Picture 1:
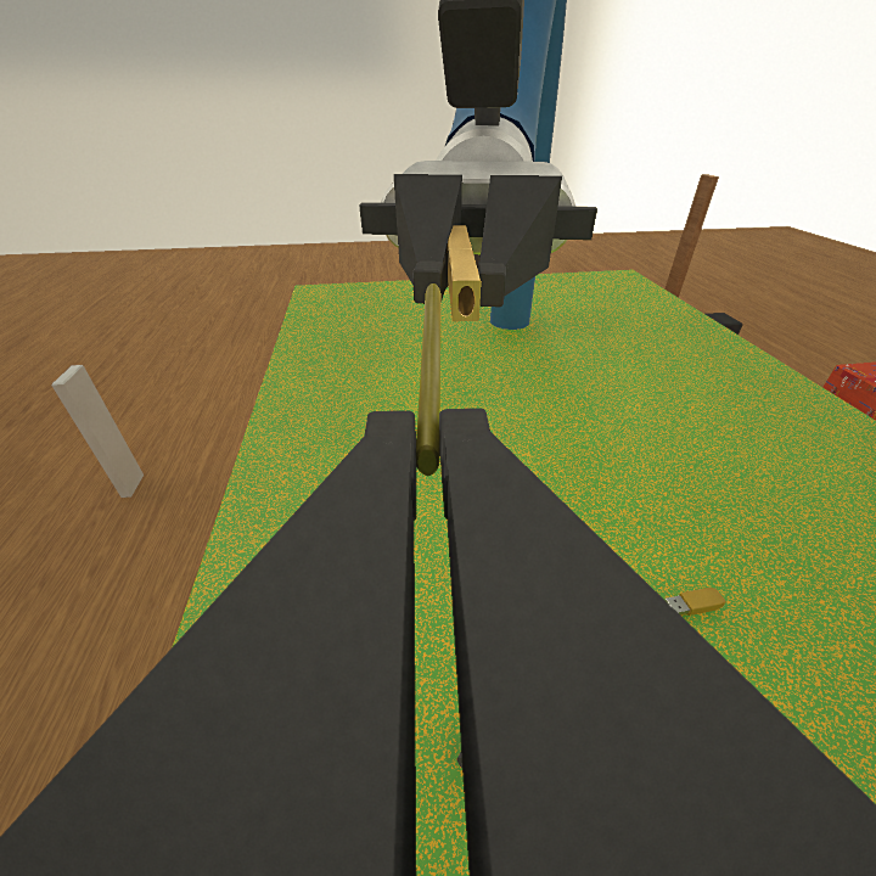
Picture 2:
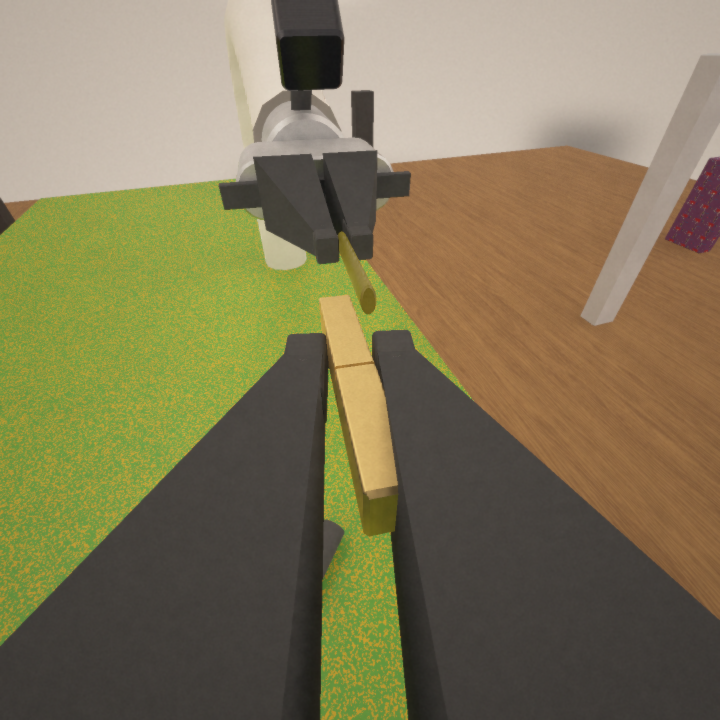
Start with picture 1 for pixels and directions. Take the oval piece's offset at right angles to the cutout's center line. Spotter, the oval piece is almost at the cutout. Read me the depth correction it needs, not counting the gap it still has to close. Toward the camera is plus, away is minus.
-3.6 mm

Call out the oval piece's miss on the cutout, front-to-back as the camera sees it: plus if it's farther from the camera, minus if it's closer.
-3.6 mm

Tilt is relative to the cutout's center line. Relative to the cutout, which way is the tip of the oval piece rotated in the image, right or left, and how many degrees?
Right, 3 degrees

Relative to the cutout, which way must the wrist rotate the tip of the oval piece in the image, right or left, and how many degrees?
Left, 3 degrees

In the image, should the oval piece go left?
No

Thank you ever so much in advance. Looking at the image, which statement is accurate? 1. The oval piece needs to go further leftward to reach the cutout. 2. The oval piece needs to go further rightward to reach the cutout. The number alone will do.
2

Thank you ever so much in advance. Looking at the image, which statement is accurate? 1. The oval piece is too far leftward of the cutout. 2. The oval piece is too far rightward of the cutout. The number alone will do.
1

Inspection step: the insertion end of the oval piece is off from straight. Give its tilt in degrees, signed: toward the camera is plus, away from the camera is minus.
6°

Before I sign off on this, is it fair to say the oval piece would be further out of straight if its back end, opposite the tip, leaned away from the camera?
Yes
